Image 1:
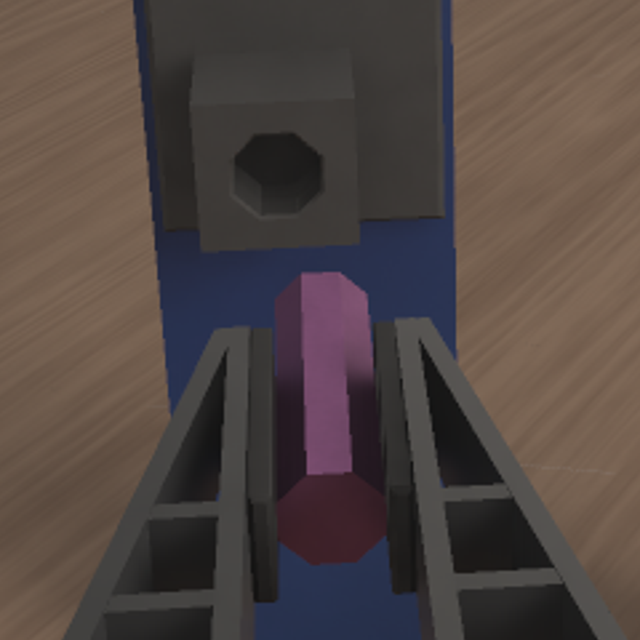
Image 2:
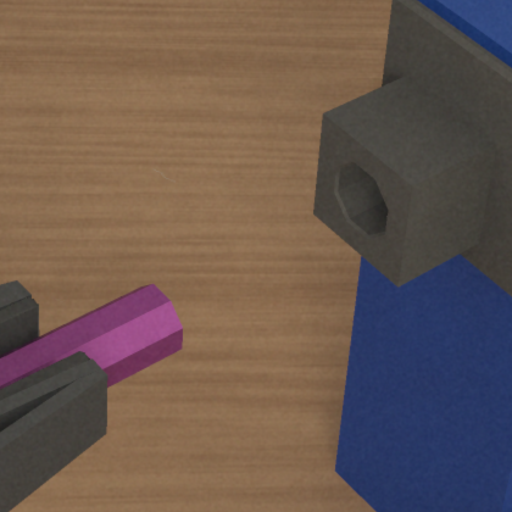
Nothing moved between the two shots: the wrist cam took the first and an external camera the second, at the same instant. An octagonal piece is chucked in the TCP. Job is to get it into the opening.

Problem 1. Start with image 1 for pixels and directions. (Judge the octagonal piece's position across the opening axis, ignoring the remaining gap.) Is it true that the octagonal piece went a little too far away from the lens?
No
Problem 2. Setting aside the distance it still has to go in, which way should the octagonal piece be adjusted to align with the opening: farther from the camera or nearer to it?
Farther
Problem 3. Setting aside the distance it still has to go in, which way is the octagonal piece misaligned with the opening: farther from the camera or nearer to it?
Nearer
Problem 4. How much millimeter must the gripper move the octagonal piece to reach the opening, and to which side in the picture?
4.2 mm to the left
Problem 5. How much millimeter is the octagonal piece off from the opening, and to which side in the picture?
4.2 mm to the right
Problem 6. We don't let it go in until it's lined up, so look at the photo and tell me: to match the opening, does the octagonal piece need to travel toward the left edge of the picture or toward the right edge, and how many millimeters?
Toward the left edge, 4.2 mm
